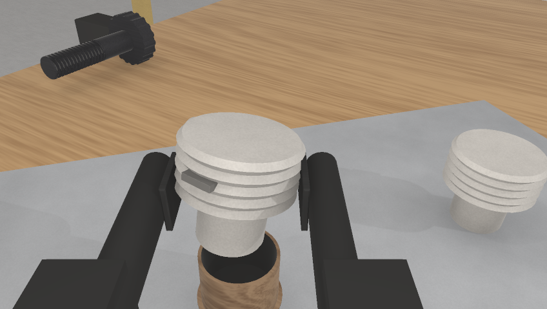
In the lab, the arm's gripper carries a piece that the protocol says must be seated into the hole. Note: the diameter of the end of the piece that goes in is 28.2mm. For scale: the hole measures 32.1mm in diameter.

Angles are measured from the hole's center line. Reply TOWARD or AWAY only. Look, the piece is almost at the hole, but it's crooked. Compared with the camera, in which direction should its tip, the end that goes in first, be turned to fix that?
AWAY
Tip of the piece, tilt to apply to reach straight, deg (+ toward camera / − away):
-7°
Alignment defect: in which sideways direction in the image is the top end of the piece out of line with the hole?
Right
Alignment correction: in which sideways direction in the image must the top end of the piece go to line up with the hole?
Left
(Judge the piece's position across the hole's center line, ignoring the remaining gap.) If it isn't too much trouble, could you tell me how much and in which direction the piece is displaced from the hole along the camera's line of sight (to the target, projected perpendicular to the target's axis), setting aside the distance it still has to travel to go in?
1.4 mm away from the camera
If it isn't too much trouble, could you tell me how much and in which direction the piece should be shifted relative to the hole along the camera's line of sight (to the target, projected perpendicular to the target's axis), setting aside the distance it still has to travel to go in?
1.4 mm toward the camera
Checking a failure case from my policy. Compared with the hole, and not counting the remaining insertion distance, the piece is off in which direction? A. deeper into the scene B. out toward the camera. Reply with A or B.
A
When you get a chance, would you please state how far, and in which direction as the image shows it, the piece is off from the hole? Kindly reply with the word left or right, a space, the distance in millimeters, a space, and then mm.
left 3.8 mm
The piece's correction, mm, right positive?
3.8 mm
